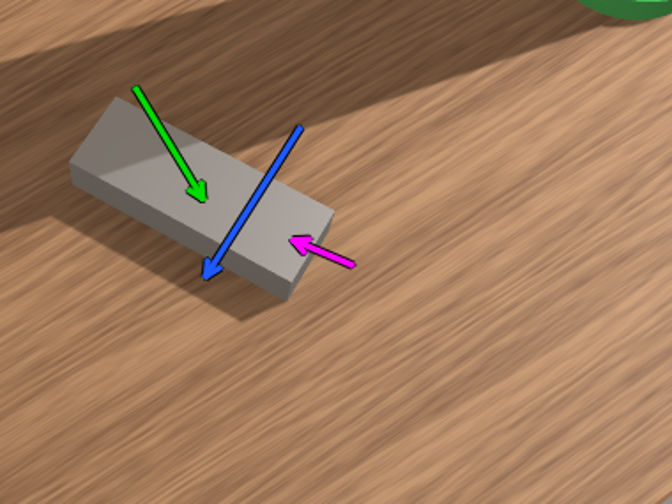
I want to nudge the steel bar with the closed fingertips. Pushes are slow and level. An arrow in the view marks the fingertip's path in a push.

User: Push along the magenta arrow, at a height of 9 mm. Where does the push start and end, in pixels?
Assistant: From (352, 265) to (293, 240)

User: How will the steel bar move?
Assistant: It slides along with almost no turn.
